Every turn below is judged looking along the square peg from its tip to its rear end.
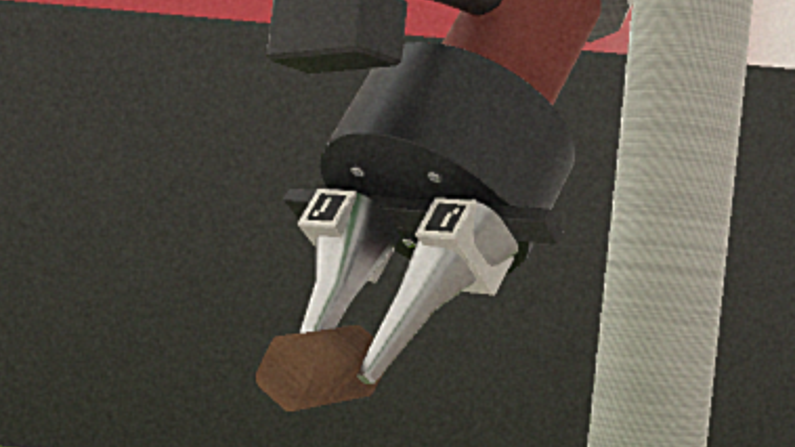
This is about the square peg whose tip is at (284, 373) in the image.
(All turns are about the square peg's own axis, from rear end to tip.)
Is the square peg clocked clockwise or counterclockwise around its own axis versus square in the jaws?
Clockwise
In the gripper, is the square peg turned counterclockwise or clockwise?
Clockwise
